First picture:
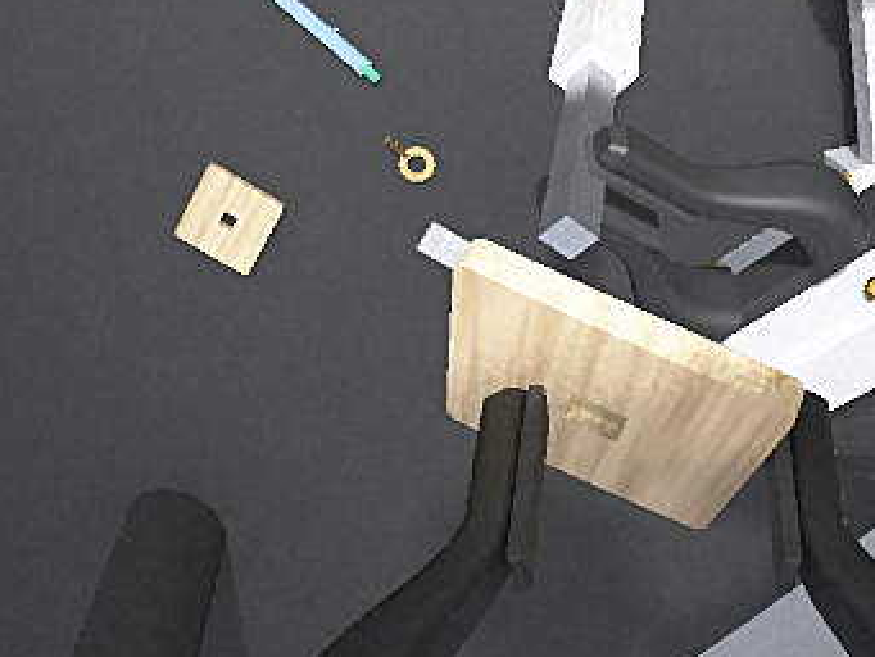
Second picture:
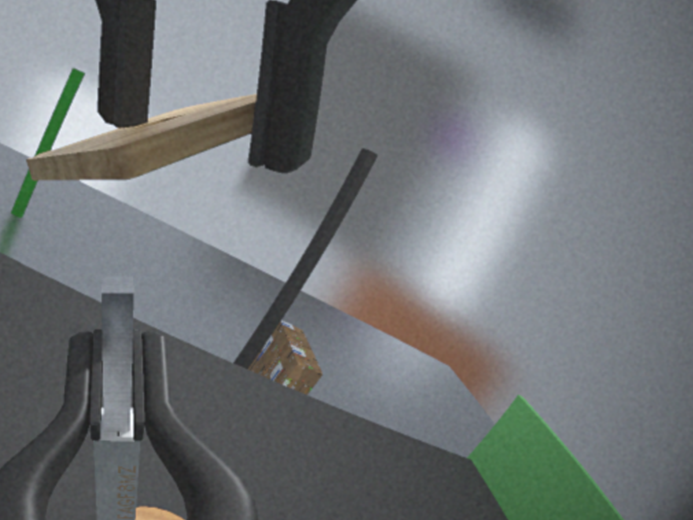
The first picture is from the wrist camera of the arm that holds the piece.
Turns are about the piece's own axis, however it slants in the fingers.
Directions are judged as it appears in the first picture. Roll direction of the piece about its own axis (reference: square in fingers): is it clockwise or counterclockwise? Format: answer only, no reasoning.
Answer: clockwise
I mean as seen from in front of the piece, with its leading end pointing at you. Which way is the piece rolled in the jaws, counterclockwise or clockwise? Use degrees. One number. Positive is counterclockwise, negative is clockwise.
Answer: 12.9
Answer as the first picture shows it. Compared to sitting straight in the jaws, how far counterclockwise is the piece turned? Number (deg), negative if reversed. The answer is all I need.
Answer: -12.9
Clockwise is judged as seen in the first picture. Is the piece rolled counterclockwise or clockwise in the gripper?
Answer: clockwise
